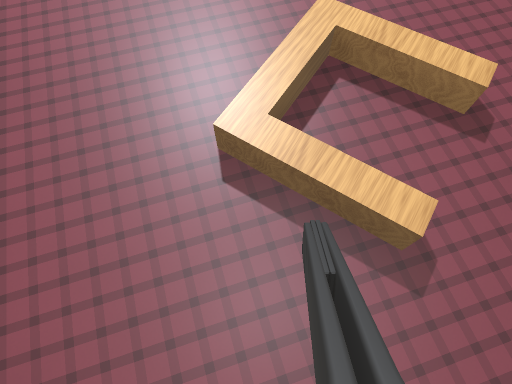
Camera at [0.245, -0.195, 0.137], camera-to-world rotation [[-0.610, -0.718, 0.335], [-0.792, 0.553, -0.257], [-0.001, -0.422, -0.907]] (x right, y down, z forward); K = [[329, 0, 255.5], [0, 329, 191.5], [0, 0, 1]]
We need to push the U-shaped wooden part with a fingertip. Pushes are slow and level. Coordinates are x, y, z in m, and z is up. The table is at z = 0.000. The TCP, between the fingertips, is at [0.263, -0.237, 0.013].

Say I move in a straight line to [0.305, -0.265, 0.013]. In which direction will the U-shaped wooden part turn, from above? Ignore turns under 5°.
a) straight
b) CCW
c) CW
c

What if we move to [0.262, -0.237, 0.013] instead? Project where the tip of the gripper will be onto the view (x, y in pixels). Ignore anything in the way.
[315, 235]

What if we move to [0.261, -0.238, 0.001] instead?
[313, 243]

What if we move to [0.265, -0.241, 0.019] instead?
[319, 220]
